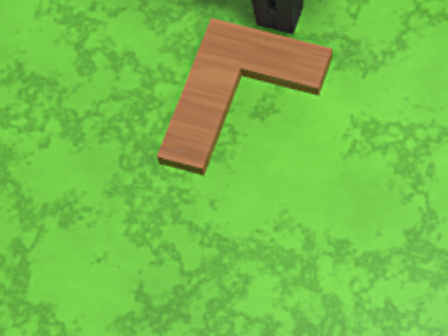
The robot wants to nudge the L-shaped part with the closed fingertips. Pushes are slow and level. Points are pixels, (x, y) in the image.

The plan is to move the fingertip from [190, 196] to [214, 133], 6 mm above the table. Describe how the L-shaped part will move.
It slides along with almost no turn.
